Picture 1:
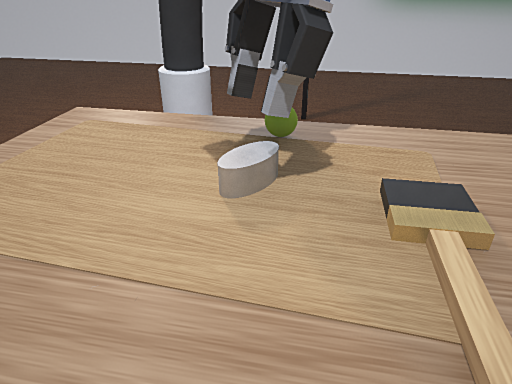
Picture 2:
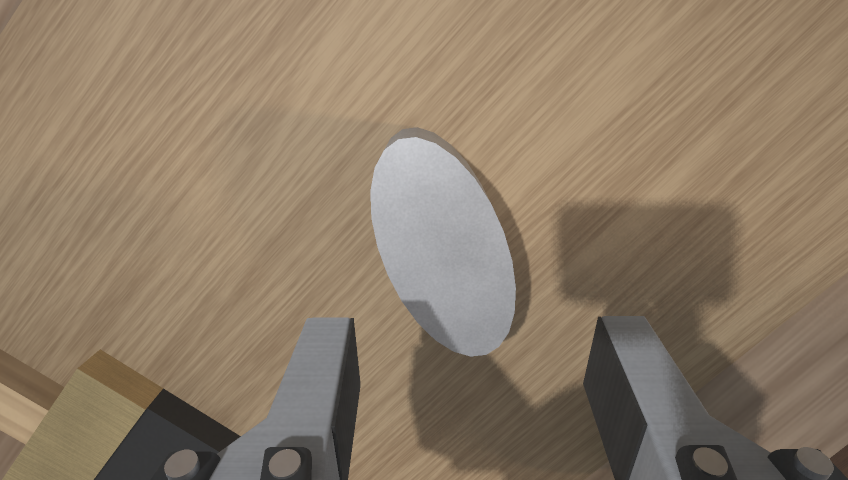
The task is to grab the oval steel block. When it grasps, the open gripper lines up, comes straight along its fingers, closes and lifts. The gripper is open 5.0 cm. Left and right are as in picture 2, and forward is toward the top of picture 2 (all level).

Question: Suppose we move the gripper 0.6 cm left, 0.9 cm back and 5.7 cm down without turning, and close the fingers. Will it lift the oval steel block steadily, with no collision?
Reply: Yes

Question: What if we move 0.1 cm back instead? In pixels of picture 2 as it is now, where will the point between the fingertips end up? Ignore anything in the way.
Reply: (473, 355)

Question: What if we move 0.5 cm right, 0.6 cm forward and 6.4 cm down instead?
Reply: (472, 237)

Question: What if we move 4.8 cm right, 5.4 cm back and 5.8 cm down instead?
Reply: (591, 404)

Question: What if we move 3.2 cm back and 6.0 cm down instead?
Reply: (455, 345)
